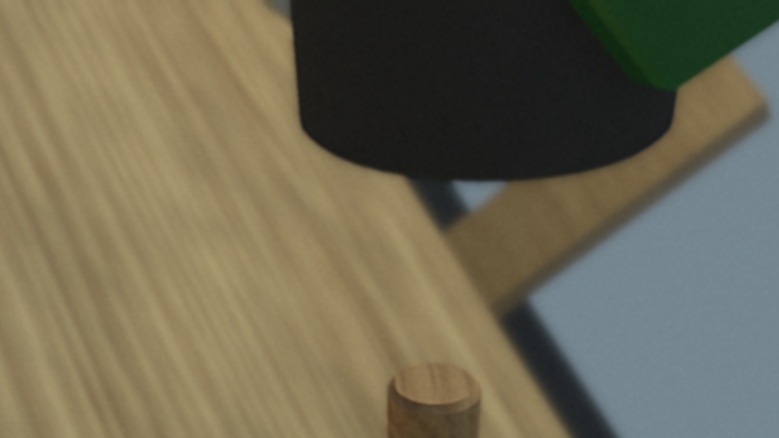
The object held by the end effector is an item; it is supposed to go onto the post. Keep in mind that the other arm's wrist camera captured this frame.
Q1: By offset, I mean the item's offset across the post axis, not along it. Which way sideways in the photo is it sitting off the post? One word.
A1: right
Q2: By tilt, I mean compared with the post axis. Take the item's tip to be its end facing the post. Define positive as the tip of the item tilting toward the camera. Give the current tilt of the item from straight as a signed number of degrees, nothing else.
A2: -2.3
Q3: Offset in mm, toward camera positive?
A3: 1 mm
